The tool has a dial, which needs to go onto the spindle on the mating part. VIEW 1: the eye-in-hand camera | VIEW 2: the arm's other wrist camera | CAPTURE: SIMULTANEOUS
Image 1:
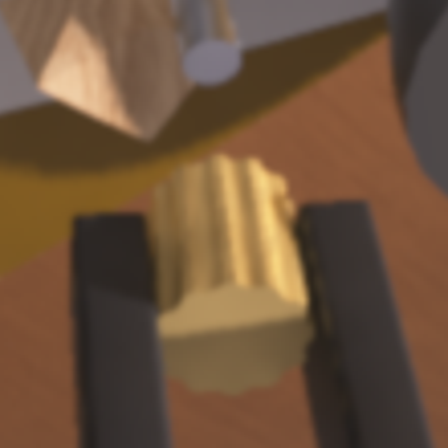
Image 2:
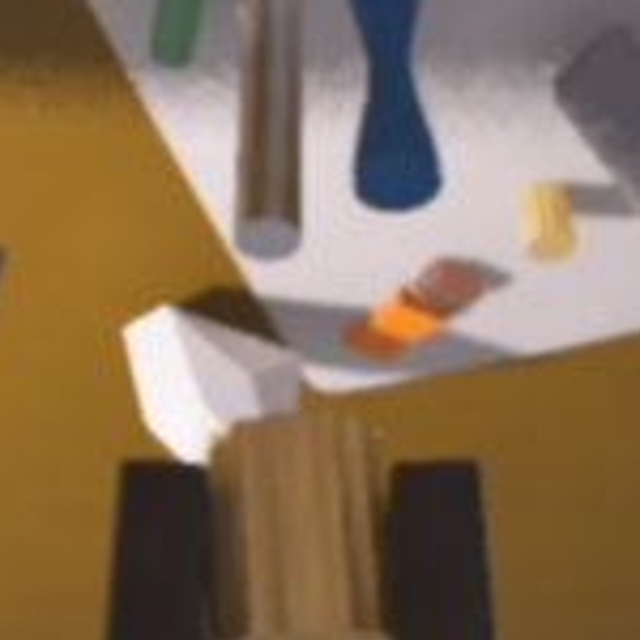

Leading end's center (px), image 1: (218, 212)
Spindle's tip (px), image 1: (211, 62)
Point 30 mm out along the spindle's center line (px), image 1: (246, 247)
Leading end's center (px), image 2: (289, 441)
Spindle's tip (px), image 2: (267, 240)
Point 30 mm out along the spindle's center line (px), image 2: (262, 491)
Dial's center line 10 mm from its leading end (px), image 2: (296, 541)
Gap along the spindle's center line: 25 mm
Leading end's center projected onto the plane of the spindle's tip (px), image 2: (290, 240)
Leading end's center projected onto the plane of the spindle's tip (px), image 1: (192, 63)

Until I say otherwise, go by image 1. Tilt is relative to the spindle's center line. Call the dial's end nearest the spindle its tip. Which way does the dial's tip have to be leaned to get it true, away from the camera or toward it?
Toward

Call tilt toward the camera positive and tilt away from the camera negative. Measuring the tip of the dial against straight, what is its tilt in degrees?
-10.1°

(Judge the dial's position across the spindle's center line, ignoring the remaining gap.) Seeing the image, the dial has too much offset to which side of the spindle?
The left

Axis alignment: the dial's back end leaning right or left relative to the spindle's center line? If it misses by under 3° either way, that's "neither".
neither

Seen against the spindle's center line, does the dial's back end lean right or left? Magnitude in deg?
1.7° left
